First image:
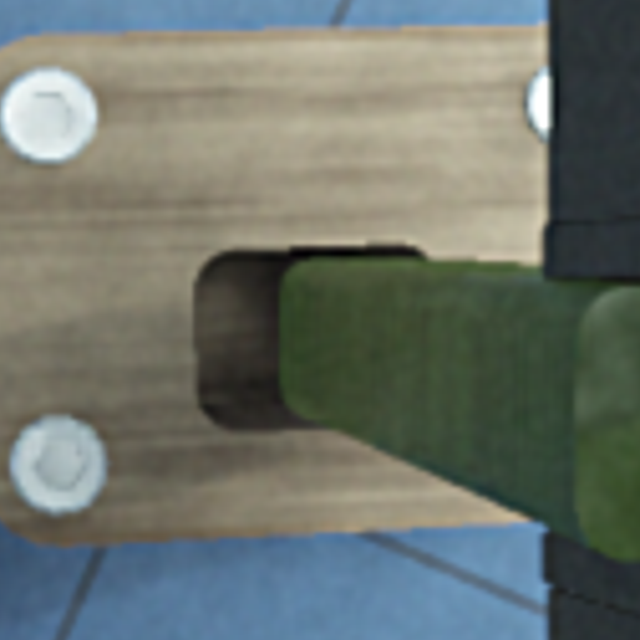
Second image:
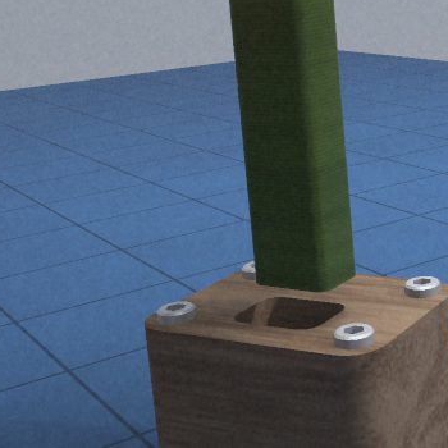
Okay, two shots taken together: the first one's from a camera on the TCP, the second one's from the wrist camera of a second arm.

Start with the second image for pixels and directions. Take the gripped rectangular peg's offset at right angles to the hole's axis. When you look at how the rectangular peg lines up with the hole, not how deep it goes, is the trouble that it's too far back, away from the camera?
No

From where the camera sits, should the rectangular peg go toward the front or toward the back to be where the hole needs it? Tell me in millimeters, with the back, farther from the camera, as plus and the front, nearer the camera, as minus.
+2.3 mm

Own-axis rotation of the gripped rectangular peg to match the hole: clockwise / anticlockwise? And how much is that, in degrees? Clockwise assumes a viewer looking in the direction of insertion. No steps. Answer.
2° anticlockwise

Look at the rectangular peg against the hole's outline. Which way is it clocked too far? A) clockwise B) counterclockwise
A
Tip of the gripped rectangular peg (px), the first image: (393, 337)
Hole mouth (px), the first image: (320, 337)
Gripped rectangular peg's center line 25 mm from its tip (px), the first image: (462, 353)
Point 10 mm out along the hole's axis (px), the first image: (341, 343)
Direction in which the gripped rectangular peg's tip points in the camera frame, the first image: [-0.21, -0.01, 0.98]
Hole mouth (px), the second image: (289, 312)
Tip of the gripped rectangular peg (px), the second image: (306, 278)
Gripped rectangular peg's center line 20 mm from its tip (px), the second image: (296, 162)
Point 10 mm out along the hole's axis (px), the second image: (284, 256)
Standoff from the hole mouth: 6.4 mm
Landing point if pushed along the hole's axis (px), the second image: (309, 314)
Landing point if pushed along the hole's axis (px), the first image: (378, 334)

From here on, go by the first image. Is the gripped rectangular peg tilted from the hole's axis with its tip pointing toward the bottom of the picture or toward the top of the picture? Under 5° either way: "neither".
neither
